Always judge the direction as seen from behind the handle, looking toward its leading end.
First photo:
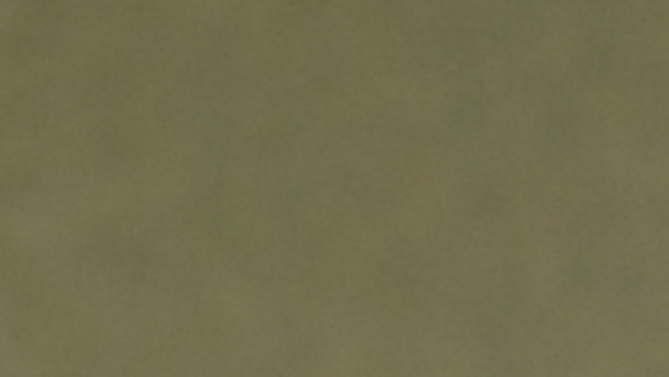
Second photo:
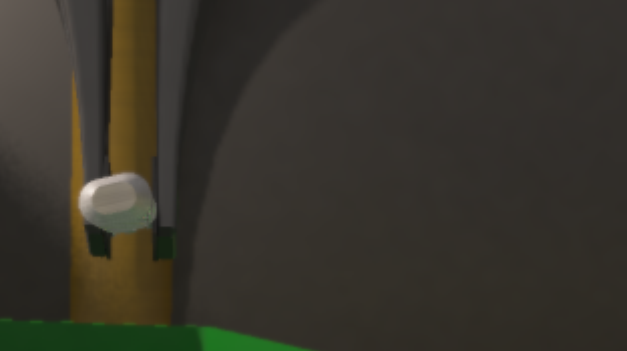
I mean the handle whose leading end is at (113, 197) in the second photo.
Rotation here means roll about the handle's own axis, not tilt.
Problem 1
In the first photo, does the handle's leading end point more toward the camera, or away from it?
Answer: away
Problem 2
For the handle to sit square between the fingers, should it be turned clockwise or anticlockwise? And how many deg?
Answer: anticlockwise, 14°
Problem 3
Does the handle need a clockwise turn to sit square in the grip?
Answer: no
